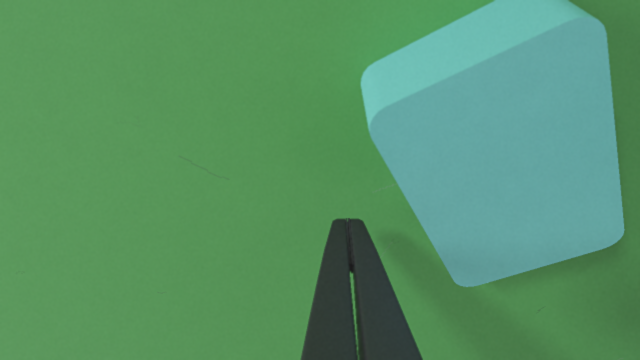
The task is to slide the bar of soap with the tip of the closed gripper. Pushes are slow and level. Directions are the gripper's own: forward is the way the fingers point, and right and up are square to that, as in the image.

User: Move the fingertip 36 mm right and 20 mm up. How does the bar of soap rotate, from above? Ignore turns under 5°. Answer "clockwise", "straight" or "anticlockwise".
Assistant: straight

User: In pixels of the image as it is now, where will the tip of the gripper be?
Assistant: [473, 175]

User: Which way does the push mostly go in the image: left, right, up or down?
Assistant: right

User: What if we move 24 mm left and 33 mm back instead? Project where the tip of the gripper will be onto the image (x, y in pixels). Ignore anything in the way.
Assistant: [263, 313]

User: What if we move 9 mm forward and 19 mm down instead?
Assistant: [343, 239]
